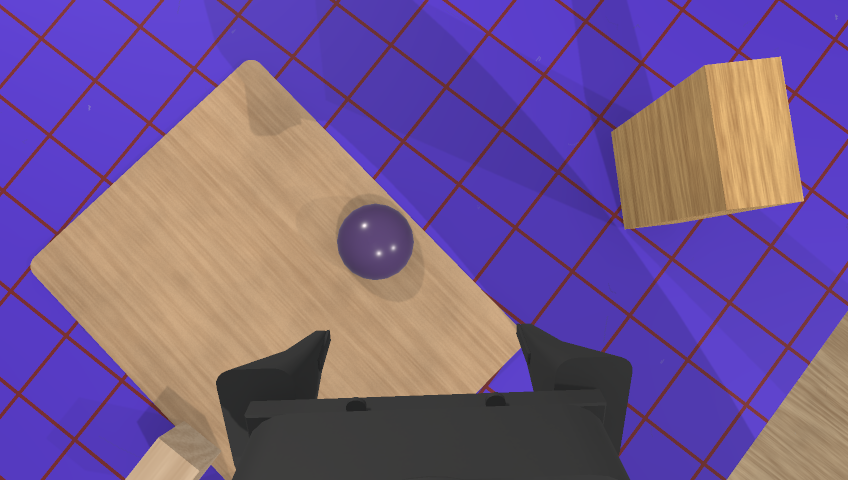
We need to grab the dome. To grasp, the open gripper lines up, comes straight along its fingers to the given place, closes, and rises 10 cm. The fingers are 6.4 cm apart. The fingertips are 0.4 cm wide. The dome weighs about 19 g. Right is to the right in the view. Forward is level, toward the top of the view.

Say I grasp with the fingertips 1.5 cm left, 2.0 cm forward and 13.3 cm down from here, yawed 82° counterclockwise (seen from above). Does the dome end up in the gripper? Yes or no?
No
